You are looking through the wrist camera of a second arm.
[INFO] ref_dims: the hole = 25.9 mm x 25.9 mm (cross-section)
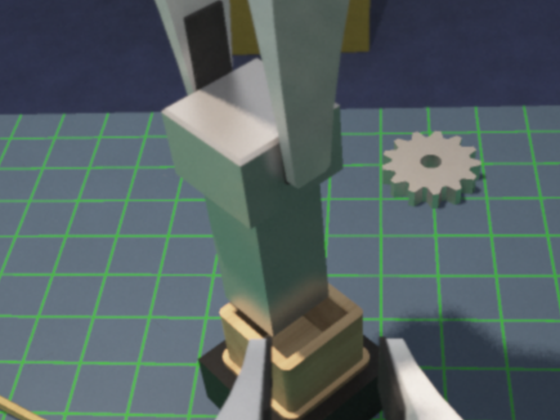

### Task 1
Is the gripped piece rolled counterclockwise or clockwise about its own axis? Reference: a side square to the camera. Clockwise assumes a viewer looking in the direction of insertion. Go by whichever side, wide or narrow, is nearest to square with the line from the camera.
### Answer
Counterclockwise

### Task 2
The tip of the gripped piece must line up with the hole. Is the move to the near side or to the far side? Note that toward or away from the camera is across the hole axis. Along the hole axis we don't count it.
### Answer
Near side

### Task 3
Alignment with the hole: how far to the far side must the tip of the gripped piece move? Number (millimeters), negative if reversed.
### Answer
-4.5

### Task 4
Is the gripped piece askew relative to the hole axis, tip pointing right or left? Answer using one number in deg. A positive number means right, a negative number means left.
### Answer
1

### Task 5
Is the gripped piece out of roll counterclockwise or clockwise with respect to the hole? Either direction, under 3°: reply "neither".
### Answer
neither

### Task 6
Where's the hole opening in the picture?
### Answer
[290, 311]

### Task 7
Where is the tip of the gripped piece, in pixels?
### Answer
[277, 297]

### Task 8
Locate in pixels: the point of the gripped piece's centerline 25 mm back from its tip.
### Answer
[268, 240]

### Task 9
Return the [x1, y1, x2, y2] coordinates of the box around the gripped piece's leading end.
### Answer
[225, 259, 329, 337]

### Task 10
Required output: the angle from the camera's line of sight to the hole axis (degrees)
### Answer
40

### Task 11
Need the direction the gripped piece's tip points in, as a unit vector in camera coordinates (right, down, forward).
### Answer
[0.09, 0.68, 0.73]

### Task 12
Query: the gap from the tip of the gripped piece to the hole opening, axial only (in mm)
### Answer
2.6

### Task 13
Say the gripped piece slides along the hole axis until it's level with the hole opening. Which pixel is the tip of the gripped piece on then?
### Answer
[277, 302]

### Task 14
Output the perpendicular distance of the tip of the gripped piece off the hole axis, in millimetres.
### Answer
5.9
